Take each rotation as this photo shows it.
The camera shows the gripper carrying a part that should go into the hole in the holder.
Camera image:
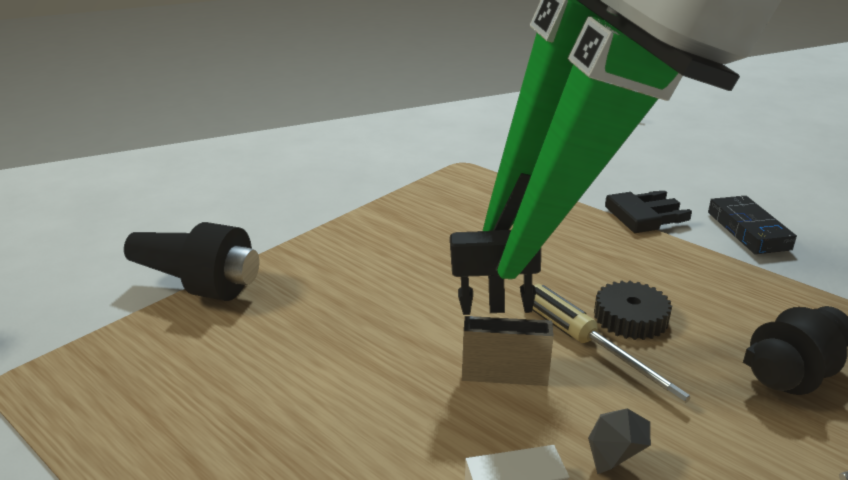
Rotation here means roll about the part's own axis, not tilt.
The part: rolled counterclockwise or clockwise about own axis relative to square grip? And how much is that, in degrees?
18.3° clockwise
